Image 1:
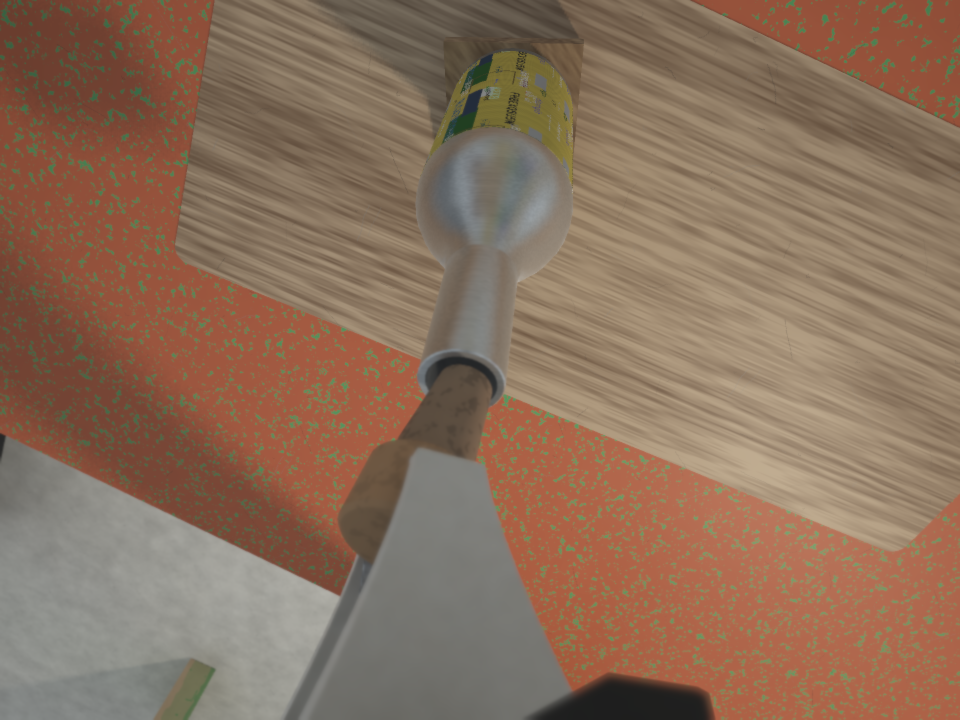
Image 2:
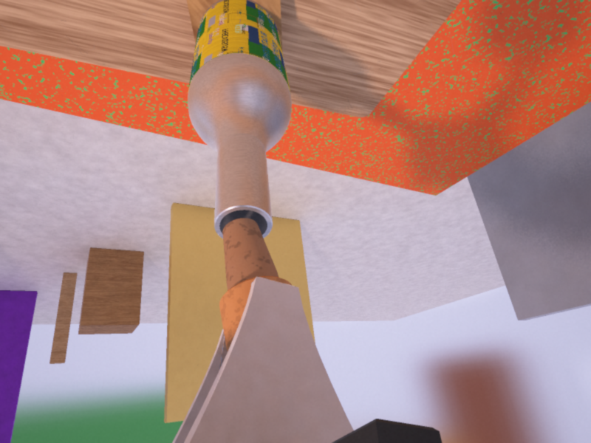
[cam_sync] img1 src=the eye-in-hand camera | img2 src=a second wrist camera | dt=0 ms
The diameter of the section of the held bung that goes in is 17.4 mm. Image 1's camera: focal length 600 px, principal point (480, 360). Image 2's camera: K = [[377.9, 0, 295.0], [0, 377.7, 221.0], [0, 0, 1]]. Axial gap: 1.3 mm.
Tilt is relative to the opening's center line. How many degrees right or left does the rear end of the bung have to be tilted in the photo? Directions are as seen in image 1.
10° right.

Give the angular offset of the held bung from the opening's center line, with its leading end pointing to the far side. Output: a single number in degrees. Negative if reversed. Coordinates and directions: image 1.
1

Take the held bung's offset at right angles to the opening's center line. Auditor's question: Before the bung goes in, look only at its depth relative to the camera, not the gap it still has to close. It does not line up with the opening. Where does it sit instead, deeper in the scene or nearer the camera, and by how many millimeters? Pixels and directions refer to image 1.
Nearer the camera, 1 mm

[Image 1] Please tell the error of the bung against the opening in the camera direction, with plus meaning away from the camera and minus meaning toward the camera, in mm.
-1 mm
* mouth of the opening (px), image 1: (461, 383)
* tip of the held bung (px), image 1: (465, 386)
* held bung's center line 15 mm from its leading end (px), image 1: (445, 430)
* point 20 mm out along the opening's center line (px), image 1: (448, 448)
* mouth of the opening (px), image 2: (243, 226)
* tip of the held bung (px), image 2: (240, 230)
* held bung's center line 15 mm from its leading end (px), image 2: (248, 262)
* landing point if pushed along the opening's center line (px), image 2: (240, 227)
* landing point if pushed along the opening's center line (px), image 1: (465, 382)
